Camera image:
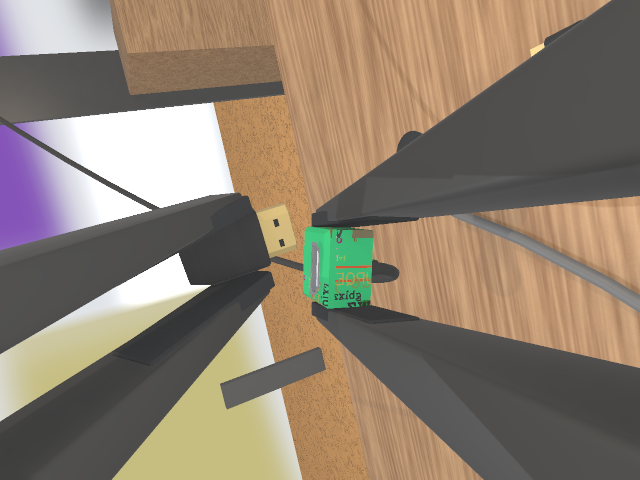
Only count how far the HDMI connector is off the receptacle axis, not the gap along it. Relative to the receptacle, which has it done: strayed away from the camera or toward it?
toward

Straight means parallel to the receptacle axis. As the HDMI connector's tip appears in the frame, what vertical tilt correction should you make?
Tip tilted down

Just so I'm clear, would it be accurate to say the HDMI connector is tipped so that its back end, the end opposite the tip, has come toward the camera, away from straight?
No

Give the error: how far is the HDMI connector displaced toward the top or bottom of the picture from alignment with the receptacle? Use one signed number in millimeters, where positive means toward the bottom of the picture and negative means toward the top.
-12.9 mm

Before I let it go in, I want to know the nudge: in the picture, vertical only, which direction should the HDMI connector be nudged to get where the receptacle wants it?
Down
